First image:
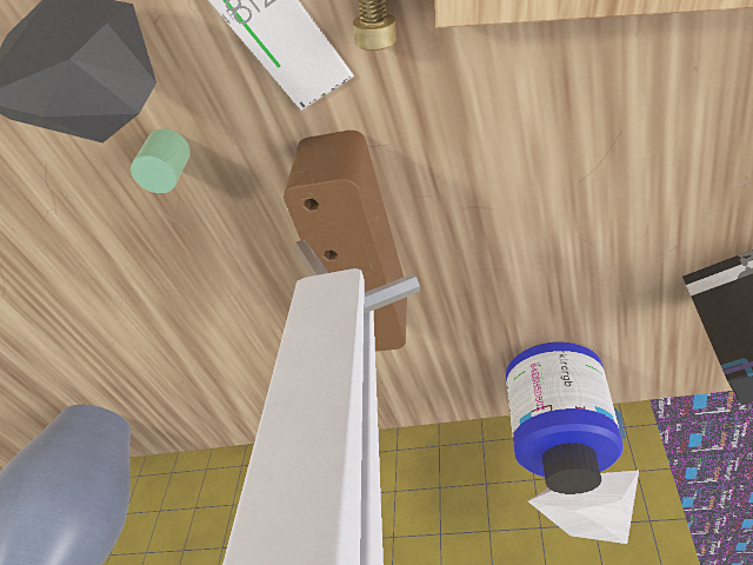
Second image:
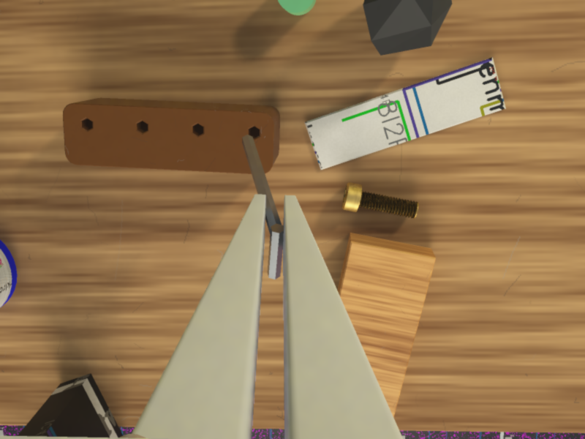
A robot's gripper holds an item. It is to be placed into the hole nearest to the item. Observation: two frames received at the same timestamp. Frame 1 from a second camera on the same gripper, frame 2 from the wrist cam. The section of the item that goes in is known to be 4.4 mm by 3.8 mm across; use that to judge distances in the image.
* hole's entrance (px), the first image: (311, 205)
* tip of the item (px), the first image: (301, 246)
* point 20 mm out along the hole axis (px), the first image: (301, 246)
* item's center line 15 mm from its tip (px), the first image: (311, 261)
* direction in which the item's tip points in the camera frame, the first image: [-0.30, -0.34, 0.89]
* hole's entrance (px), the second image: (254, 132)
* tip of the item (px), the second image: (247, 139)
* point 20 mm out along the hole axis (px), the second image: (247, 139)
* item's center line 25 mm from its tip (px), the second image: (260, 180)
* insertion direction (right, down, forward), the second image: [0.06, -0.27, 0.96]
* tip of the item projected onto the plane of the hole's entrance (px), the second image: (254, 132)
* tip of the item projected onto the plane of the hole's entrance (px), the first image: (310, 205)

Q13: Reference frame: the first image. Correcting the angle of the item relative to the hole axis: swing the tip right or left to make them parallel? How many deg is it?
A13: right, 13.9°

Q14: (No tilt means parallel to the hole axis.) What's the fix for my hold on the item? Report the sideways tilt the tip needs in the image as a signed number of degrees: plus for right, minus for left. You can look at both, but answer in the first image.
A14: 13.9°

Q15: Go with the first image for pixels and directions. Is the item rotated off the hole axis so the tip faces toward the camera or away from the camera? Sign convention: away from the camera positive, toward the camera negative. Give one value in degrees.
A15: 28.8

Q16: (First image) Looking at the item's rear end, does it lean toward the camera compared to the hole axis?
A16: yes
